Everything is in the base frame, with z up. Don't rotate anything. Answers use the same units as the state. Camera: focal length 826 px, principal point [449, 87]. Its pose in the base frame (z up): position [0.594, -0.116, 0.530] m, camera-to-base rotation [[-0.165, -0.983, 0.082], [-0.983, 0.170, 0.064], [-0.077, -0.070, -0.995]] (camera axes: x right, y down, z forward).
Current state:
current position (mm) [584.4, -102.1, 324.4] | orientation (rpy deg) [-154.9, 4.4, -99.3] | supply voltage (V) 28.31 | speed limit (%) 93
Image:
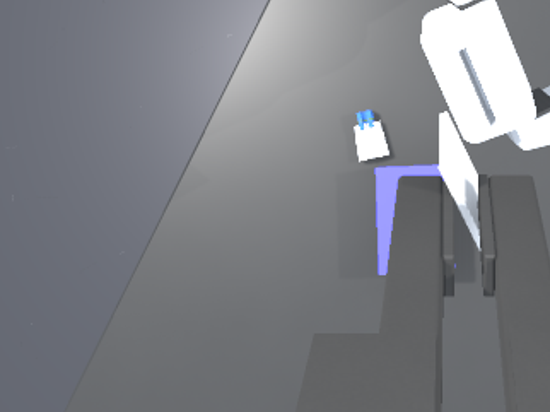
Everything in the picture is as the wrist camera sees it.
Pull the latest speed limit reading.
93%
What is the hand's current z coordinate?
324.4
